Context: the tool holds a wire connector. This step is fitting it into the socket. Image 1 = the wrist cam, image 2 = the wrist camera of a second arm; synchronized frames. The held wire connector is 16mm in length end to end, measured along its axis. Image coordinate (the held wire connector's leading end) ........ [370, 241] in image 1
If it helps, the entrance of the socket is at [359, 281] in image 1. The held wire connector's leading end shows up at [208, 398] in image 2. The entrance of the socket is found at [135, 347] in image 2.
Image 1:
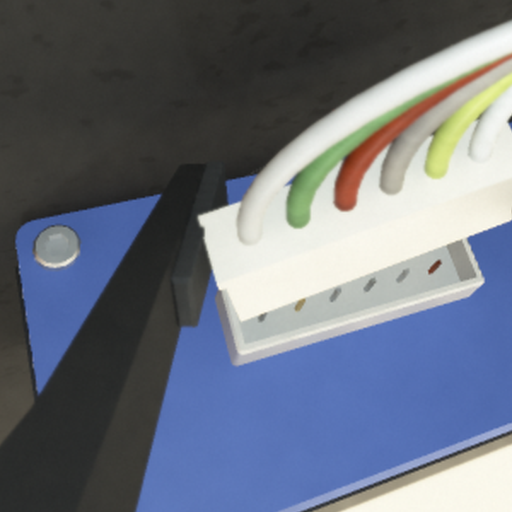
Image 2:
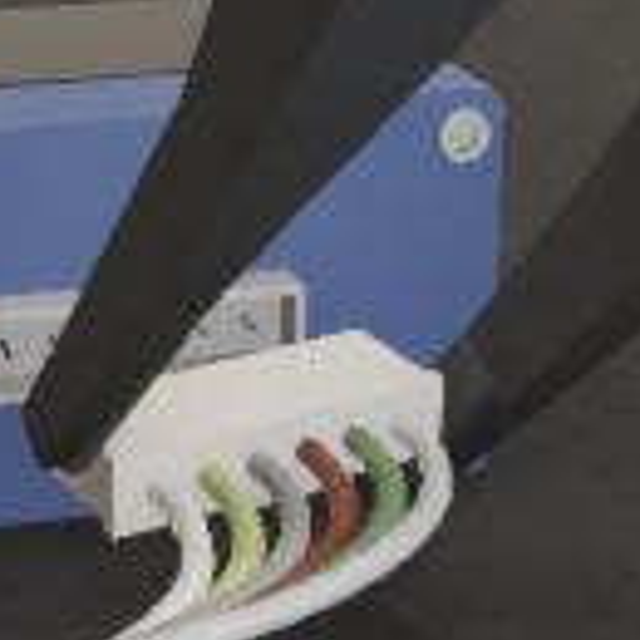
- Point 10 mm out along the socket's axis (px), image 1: [376, 257]
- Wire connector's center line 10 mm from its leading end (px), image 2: [255, 434]
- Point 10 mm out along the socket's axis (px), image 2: [155, 376]
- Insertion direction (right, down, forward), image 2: [-0.19, -0.36, 0.91]
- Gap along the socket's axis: 19 mm
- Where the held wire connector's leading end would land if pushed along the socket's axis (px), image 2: [166, 342]
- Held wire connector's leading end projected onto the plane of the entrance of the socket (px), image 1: [337, 288]
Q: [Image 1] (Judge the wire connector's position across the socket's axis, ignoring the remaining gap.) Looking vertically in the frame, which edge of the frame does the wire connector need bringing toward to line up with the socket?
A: The top edge
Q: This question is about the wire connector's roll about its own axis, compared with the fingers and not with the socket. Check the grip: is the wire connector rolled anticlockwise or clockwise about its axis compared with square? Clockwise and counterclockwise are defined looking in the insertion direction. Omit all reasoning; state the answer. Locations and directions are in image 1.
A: Anticlockwise
